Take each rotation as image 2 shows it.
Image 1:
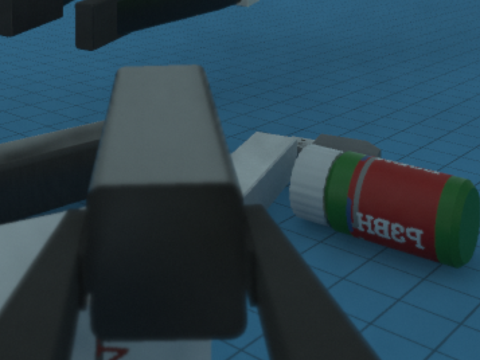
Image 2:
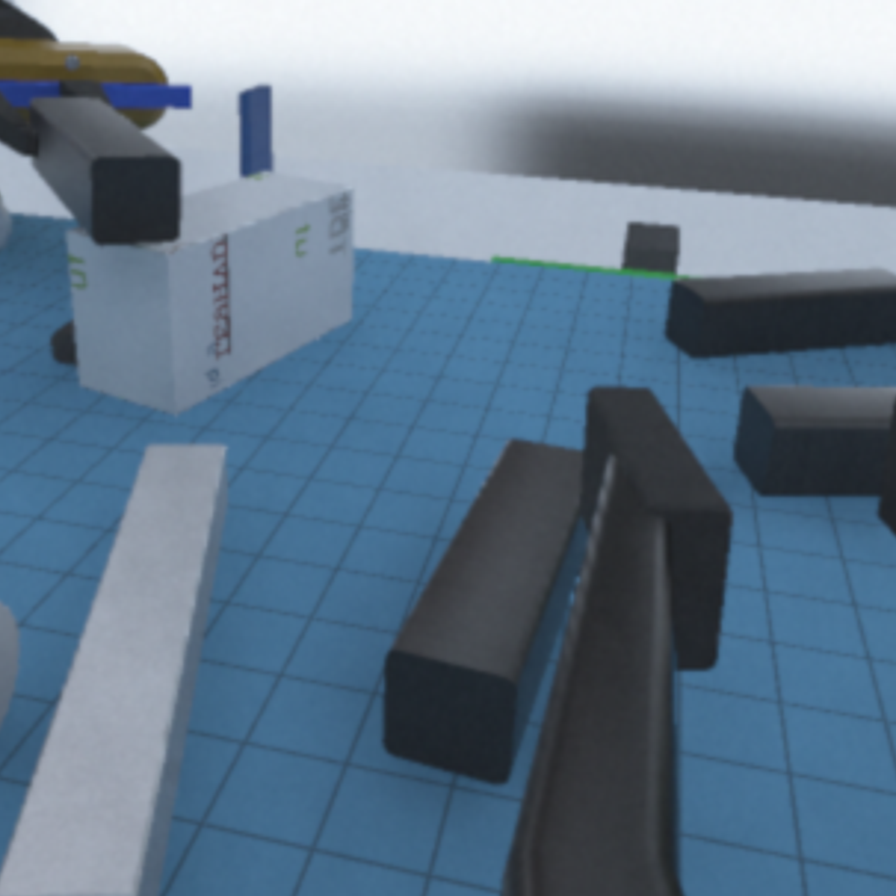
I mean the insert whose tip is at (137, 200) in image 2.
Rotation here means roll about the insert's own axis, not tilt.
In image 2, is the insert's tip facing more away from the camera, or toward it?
toward
